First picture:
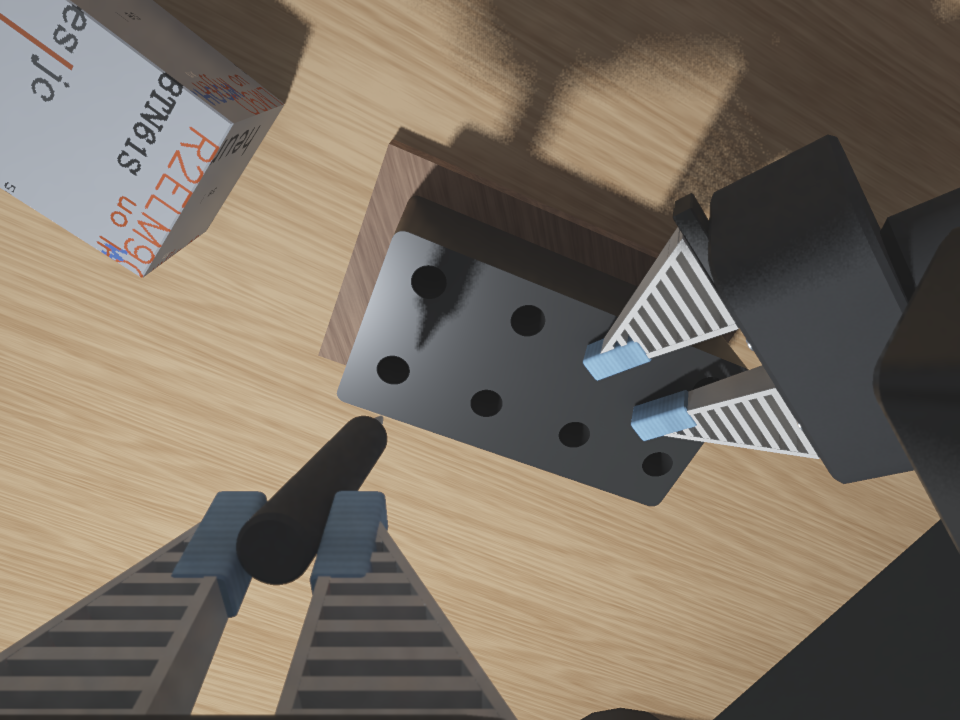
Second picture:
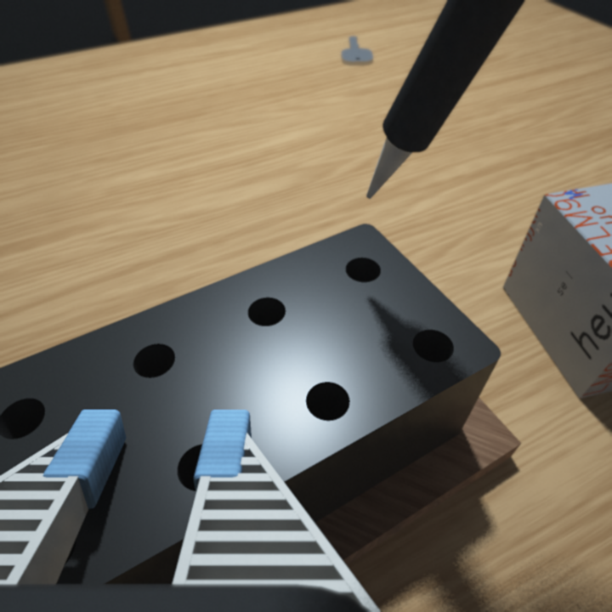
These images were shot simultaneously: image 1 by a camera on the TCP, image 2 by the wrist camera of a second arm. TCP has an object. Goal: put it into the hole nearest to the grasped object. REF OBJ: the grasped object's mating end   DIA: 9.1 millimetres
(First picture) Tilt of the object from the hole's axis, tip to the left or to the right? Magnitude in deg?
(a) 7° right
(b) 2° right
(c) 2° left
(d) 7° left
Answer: a
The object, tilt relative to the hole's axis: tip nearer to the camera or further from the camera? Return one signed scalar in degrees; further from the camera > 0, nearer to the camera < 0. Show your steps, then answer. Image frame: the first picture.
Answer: Tip at x=380, y=418
50 mm back along its center line: x=342, y=465
If it were straight, that would be at x=353, y=524
The difference has a component of 47.7 px nearer to the camera
At about 2.99 px/mm, that's 47.7 / 2.99 = 16.0 mm
Its tail end leans asin(16.0 / 50) = 19° that way, so its tip points further from the camera
So: 19
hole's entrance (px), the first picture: x=393, y=370
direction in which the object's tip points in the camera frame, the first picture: [0.03, -0.14, 0.99]
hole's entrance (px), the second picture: x=363, y=269
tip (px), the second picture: x=368, y=196
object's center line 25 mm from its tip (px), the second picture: x=406, y=132
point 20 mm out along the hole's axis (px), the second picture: x=368, y=225
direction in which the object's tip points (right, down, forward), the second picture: [-0.28, 0.47, 0.83]
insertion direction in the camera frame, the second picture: [0.01, 0.65, 0.76]
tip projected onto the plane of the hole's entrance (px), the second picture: x=360, y=267
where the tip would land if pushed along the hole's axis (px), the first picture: x=392, y=372
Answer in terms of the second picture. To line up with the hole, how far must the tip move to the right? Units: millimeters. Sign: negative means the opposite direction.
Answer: 0.8
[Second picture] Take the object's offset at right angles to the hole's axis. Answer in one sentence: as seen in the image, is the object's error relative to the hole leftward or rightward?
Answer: Its error is leftward.
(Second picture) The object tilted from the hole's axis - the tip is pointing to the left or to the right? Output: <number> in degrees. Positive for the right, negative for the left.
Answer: -18
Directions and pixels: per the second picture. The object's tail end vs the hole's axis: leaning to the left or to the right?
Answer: right
